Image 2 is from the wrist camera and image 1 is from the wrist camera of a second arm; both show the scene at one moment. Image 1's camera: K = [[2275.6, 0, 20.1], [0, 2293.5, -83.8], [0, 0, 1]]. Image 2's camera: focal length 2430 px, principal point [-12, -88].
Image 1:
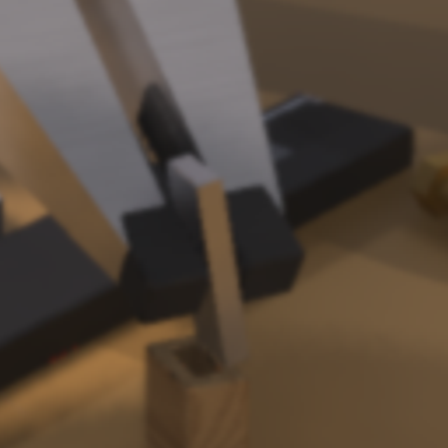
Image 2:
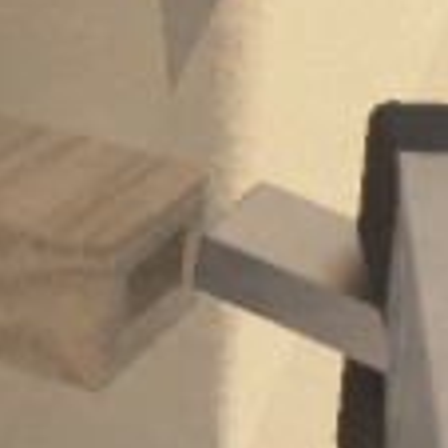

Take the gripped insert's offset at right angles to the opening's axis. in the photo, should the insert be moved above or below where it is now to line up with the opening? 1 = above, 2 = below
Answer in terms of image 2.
2
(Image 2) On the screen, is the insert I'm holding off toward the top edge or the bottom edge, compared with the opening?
top
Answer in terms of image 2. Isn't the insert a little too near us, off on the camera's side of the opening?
No
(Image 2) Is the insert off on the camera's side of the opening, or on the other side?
the other side
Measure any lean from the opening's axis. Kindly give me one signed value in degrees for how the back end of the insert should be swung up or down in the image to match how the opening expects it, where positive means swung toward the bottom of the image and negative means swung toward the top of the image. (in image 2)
-8°
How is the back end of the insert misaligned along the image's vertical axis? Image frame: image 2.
Tilted down
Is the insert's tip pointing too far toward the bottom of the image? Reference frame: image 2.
No
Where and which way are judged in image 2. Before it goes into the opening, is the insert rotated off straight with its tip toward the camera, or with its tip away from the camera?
It's rotated with its tip toward the camera.
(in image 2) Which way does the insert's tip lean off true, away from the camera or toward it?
Toward
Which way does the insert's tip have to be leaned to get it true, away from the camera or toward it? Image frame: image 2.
Away
